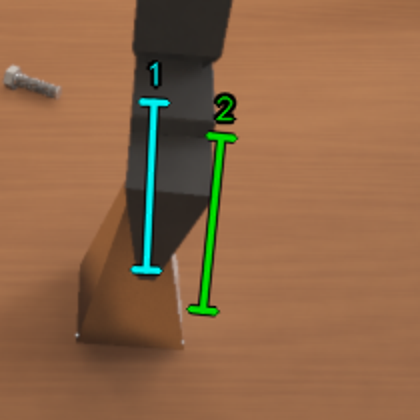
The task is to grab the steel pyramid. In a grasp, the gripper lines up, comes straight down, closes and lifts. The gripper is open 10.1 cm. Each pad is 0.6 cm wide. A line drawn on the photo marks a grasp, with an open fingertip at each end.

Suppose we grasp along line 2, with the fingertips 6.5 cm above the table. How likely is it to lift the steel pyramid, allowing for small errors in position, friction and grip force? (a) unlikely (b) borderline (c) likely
a
